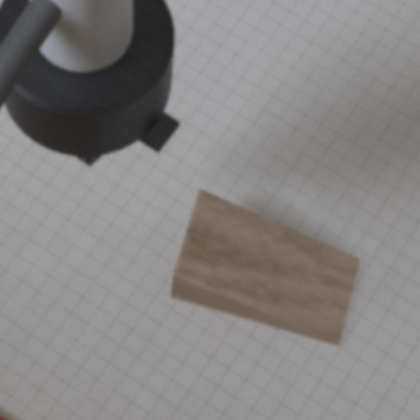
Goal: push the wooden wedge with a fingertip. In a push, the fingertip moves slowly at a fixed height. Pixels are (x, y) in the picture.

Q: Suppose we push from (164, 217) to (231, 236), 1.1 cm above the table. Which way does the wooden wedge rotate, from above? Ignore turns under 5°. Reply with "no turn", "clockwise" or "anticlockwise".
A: clockwise
